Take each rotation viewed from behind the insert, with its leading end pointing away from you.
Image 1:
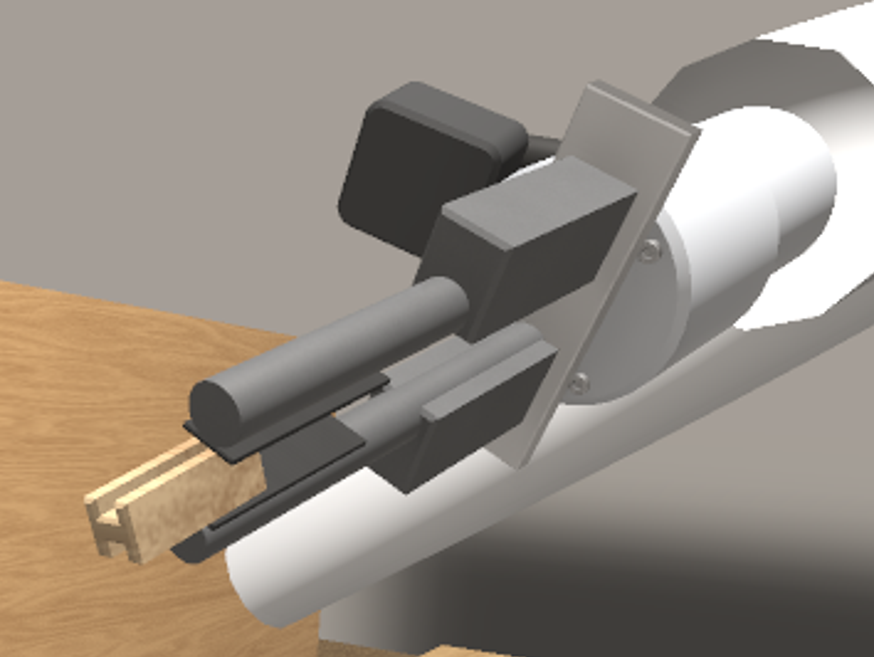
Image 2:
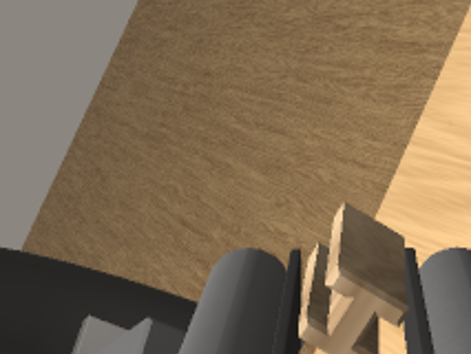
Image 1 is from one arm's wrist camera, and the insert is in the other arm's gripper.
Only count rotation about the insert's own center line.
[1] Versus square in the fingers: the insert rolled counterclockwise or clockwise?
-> clockwise
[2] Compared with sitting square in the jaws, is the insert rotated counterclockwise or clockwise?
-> clockwise
